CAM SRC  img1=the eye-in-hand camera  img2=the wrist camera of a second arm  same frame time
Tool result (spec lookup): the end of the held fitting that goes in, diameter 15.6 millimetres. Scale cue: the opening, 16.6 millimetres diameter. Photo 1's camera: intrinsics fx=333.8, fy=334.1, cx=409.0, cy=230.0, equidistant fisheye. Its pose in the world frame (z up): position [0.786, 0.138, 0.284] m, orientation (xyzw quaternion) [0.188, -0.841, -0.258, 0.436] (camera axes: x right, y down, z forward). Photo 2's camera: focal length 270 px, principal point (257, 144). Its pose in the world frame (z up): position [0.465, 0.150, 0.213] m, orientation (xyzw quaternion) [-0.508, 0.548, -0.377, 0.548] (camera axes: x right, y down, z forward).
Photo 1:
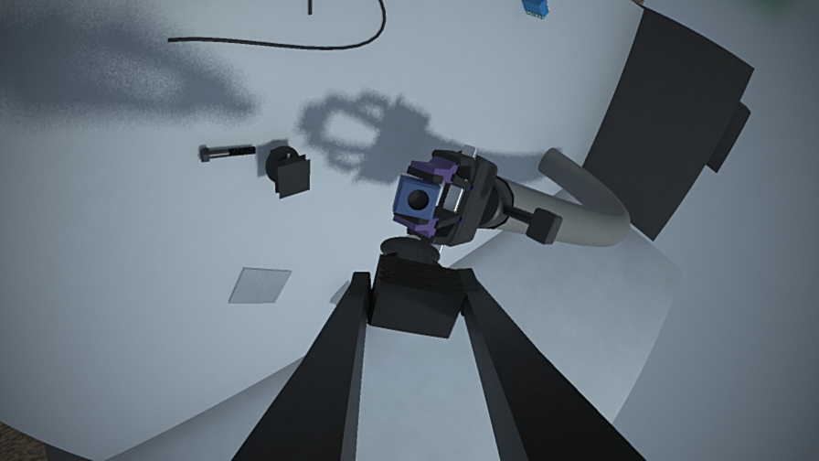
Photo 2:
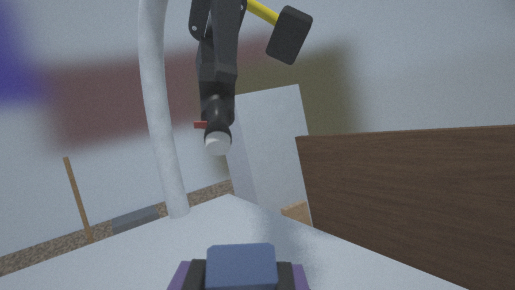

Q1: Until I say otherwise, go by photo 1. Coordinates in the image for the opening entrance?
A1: (418, 200)
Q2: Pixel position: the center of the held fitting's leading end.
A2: (410, 246)
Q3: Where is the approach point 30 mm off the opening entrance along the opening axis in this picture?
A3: (422, 212)
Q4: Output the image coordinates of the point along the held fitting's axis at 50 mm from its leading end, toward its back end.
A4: (414, 294)
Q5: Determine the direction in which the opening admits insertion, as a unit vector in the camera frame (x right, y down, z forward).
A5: [-0.07, -0.36, 0.93]
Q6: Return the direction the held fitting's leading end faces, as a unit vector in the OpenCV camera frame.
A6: [-0.04, -0.37, 0.93]
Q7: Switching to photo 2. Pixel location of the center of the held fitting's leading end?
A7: (218, 148)
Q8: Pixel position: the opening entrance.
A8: (240, 252)
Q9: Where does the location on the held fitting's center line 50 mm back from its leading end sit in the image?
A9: (217, 95)
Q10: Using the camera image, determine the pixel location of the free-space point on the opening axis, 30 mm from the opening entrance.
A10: (238, 192)
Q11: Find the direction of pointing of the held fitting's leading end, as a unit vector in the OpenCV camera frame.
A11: [0.09, 0.78, -0.62]
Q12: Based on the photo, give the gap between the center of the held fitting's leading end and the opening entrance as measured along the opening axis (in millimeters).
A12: 65.1 mm
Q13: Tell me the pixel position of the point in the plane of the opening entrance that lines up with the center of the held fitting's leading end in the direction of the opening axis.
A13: (215, 259)
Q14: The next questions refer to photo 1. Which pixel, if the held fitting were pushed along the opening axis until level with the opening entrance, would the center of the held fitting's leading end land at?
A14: (404, 211)
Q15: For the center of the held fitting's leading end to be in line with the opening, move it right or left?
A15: Right
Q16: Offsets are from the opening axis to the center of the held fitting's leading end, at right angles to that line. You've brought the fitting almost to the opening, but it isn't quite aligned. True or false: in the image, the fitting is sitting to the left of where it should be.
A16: True
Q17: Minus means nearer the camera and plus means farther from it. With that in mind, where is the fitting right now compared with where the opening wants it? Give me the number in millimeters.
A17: +6.2 mm
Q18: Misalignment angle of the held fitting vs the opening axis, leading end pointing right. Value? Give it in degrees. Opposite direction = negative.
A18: 2
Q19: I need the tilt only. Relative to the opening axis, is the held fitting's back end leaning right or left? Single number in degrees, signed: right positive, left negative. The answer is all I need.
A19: -2
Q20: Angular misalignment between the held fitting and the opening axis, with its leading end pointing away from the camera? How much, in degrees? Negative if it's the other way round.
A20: 0
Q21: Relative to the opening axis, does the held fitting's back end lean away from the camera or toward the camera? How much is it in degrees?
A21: 0°
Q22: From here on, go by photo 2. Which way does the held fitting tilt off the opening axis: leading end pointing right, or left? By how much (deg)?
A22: Right, 1°
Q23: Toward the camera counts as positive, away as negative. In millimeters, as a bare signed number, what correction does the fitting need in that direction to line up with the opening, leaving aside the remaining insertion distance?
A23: 8.2
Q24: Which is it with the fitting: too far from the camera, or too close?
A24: Too far from the camera, 8.2 mm.
